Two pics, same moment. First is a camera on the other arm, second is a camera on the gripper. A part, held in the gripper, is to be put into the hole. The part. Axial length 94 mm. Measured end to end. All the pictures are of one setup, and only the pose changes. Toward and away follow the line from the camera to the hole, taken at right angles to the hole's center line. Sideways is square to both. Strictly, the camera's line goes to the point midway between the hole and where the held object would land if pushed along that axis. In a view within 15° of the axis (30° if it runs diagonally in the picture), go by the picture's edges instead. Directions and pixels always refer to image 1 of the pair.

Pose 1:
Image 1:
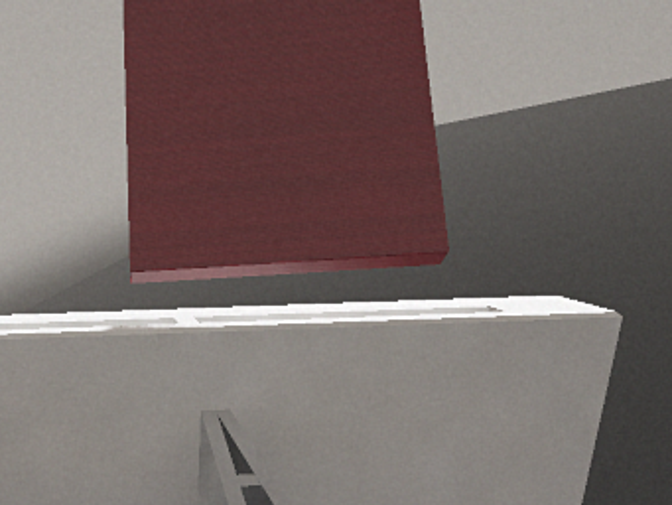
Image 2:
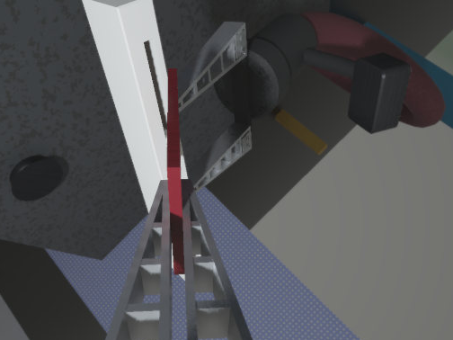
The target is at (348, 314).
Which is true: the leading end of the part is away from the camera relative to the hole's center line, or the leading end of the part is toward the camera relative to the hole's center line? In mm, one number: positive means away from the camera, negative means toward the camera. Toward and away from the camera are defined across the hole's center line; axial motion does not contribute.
-5
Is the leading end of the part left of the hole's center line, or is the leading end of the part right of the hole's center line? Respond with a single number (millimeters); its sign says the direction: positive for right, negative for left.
-12
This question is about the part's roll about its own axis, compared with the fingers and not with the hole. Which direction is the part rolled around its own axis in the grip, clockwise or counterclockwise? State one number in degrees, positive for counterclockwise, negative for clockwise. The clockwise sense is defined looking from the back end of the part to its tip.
0
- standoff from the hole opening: 9 mm

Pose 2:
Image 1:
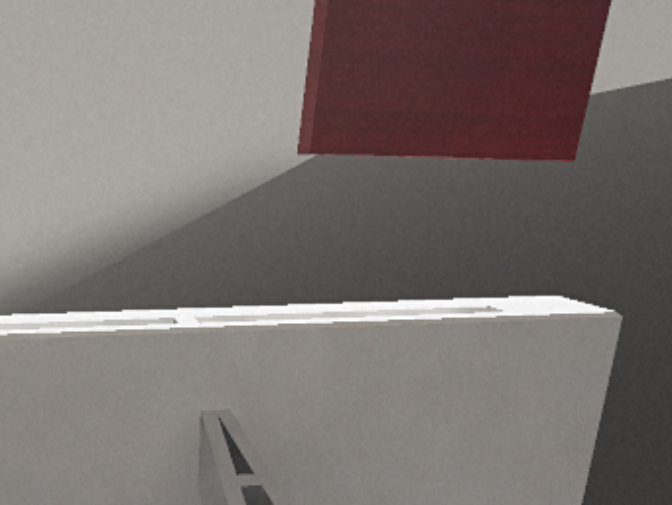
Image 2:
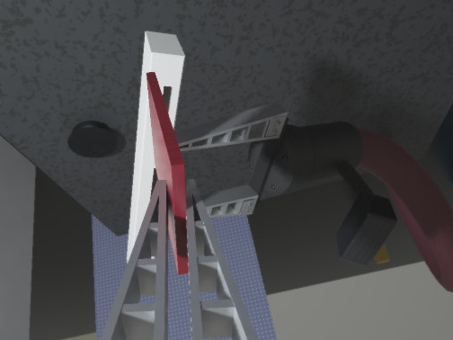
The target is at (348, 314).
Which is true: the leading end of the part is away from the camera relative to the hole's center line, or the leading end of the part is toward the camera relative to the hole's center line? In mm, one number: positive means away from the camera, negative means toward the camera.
+17
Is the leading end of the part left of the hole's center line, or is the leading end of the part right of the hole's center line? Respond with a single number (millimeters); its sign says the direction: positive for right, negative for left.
+13
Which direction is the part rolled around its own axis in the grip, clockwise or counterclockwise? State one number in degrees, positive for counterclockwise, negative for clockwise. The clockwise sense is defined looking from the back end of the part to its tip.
0
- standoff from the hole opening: 26 mm

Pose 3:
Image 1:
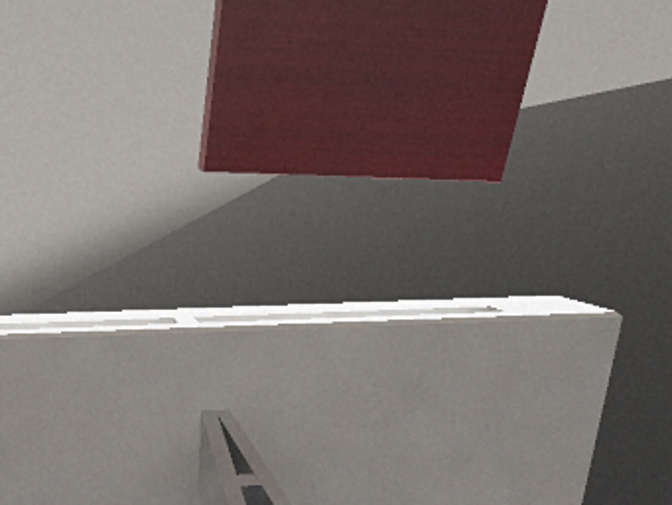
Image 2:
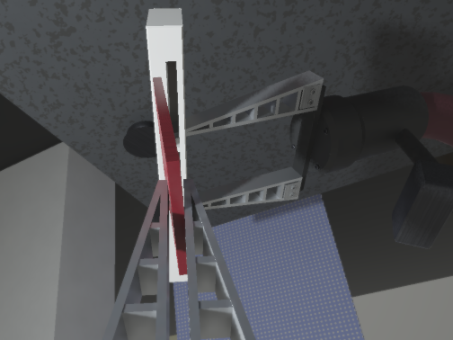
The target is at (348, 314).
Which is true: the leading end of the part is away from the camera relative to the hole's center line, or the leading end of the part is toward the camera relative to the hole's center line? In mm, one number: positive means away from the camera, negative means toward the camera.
+6
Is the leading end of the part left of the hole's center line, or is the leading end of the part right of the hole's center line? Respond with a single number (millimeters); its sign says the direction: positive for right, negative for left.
-2
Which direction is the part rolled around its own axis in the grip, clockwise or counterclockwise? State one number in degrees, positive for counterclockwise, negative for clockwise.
+2
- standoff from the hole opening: 24 mm

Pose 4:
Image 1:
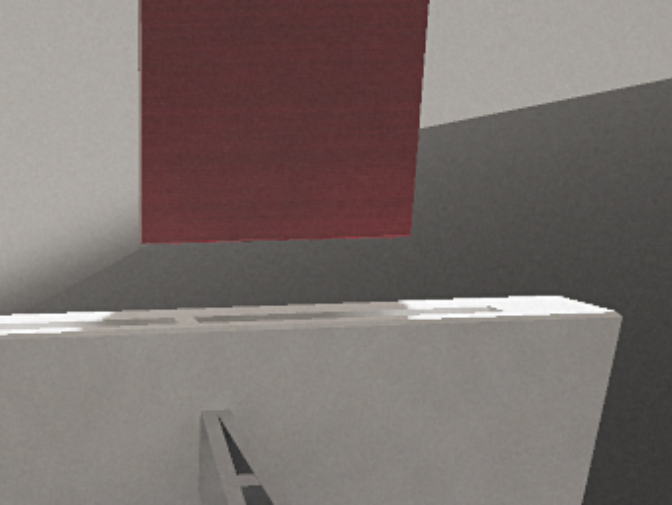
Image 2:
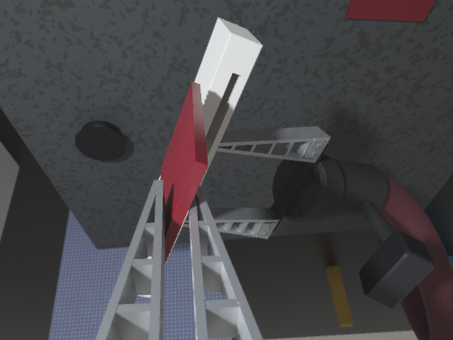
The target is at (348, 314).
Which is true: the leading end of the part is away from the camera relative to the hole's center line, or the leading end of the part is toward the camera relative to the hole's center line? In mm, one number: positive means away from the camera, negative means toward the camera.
+20
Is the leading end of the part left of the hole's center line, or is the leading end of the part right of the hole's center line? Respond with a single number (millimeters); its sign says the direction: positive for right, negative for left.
-15
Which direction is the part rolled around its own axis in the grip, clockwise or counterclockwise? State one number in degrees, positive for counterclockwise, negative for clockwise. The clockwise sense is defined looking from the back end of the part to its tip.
-21
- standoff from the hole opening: 11 mm

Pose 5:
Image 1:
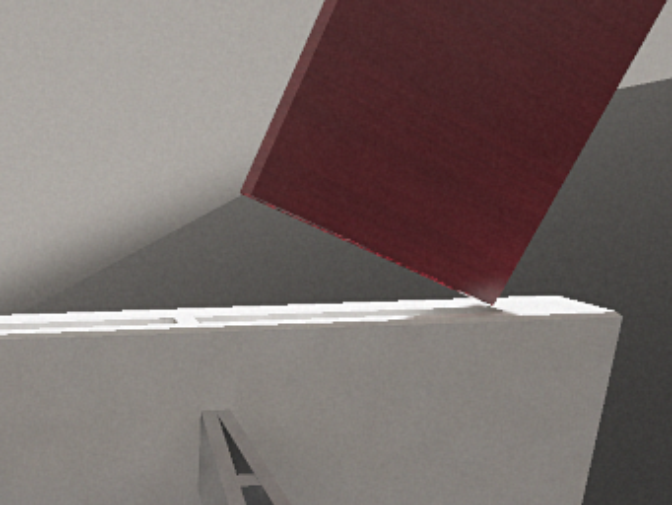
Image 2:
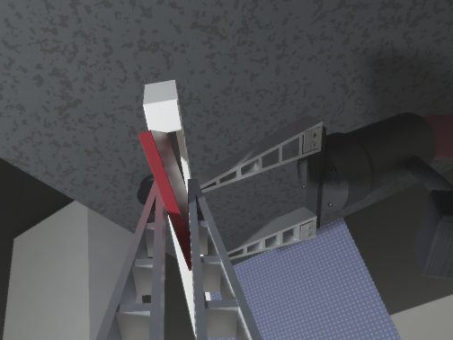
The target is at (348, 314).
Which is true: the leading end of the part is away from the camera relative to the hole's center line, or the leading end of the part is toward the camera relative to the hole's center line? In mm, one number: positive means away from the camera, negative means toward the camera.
+1
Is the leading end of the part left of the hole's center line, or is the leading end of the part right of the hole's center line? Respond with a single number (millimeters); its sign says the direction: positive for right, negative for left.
+3
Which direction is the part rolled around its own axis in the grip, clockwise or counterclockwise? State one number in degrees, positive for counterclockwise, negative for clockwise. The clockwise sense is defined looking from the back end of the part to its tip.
+17
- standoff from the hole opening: 11 mm
